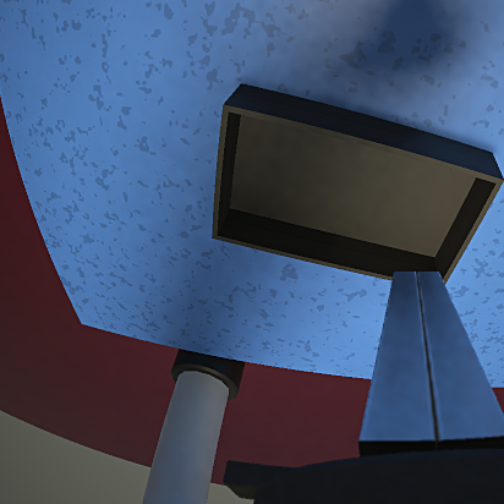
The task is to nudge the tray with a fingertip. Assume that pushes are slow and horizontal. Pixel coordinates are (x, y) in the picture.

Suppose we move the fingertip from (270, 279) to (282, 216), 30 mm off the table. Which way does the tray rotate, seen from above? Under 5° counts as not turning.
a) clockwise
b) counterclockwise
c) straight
a
